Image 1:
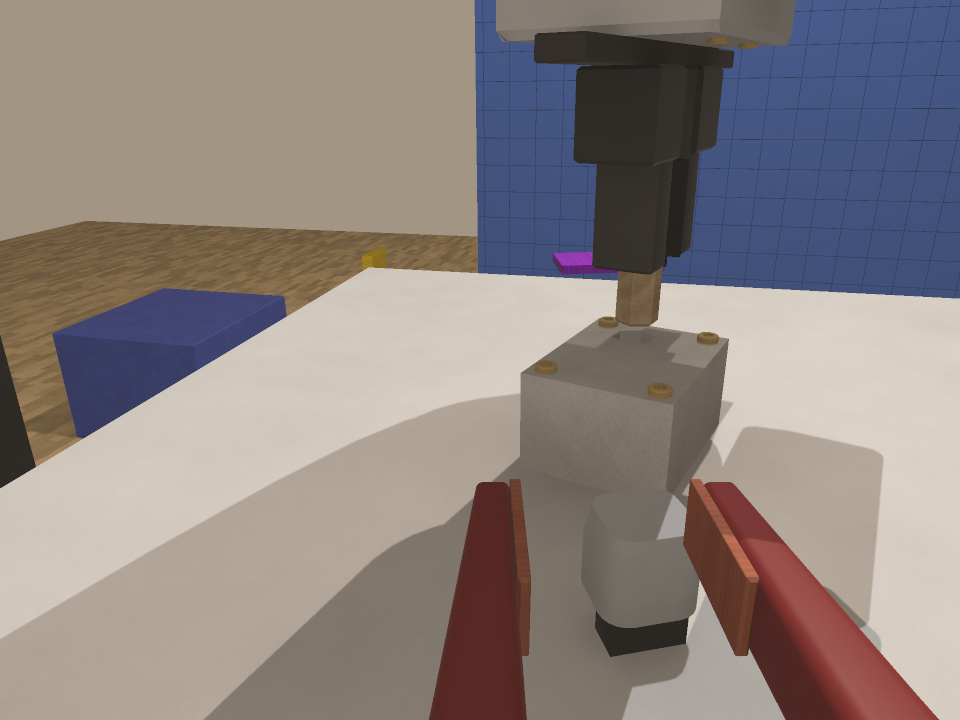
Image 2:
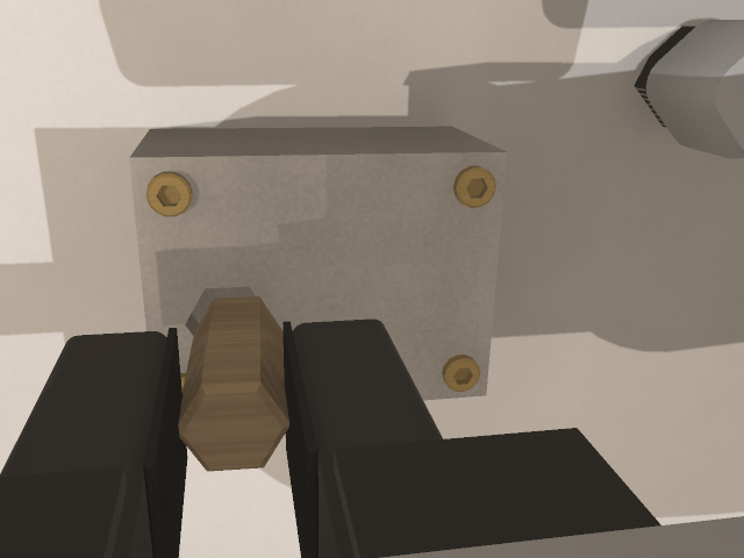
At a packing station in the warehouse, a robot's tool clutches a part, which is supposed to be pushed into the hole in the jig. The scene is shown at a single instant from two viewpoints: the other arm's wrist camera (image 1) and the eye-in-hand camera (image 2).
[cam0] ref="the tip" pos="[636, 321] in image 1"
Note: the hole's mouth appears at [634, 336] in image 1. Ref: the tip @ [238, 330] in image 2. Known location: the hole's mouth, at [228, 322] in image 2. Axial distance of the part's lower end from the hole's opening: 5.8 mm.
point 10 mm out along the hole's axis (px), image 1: [636, 307]
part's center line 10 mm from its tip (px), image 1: [638, 292]
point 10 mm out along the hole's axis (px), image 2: [229, 347]
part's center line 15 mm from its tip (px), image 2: [236, 373]
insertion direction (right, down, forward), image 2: [-0.18, -0.35, 0.92]
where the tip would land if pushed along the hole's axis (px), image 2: [238, 316]
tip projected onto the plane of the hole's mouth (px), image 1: [635, 338]
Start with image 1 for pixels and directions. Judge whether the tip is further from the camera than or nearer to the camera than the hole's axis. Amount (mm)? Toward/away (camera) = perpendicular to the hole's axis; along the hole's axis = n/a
1.8 mm nearer
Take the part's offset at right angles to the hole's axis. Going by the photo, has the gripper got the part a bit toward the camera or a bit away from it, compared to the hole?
A bit toward the camera, 1.8 mm.
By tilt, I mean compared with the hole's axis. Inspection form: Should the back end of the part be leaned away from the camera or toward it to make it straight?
The back end should be leaned 2° toward the camera.
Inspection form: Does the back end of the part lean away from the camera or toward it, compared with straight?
The back end leans 2° away from the camera.
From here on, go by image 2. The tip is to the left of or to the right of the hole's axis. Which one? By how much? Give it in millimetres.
1.6 mm right
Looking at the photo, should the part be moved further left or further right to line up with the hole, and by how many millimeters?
Further left, 1.6 mm
